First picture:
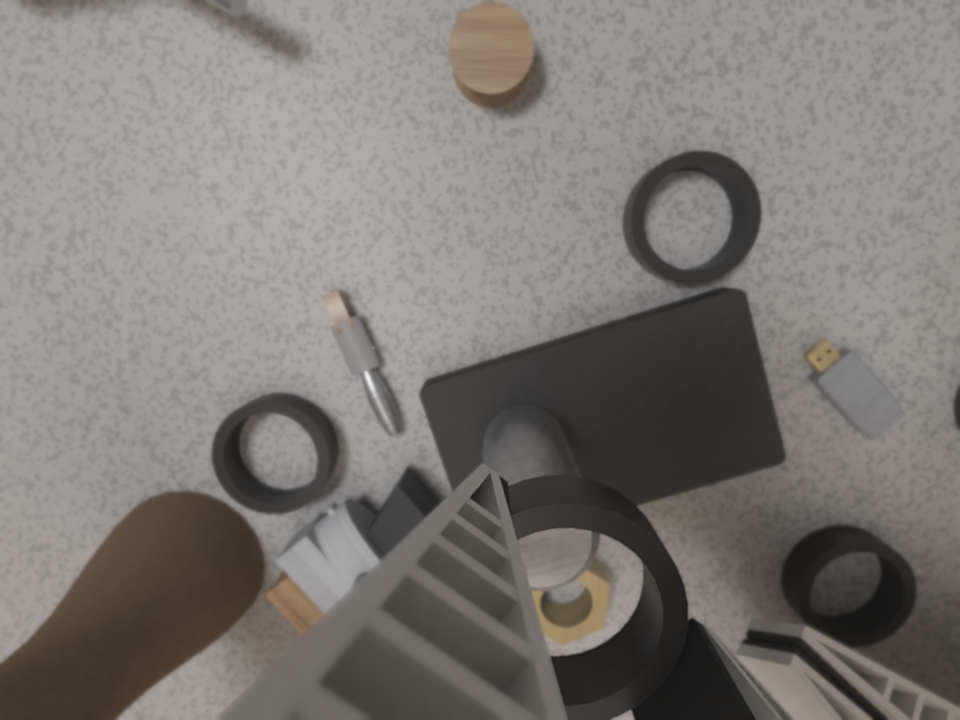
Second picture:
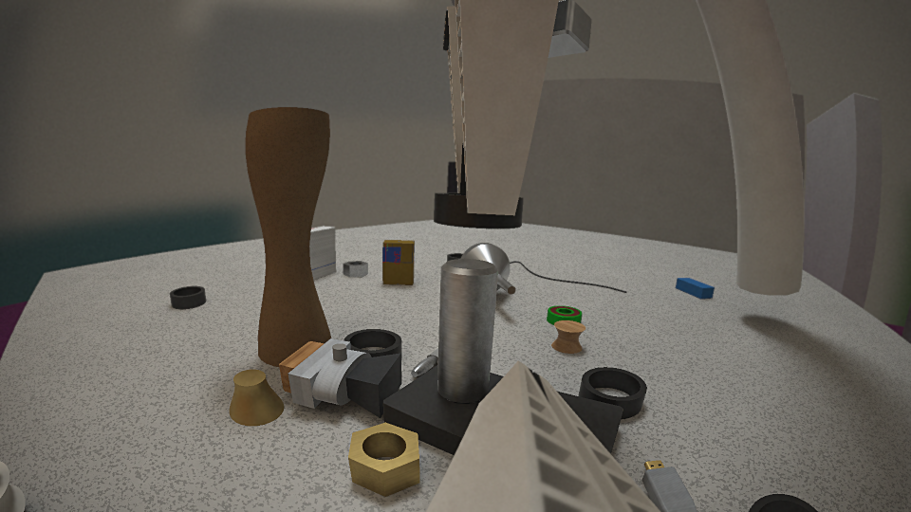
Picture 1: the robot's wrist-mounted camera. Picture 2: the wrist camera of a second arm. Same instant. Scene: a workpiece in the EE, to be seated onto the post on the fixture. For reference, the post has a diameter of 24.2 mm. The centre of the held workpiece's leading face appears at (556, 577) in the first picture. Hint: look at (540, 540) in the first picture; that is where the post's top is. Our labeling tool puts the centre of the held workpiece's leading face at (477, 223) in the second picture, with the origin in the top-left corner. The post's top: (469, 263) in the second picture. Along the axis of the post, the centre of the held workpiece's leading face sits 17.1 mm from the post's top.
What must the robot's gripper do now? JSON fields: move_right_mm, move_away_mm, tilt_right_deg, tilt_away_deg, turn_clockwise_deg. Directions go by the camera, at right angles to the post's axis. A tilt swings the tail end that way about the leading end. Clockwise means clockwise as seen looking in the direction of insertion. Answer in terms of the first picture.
{"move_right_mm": -1.6, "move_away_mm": 1.6, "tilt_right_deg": 0, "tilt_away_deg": 0, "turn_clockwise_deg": 0}
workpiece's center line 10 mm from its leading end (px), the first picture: (563, 613)
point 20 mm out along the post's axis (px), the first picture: (550, 597)
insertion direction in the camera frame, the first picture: [0.02, -0.17, 0.99]
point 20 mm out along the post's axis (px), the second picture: (472, 216)
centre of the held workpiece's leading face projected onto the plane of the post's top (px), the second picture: (475, 263)
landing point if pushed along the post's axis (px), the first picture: (547, 531)
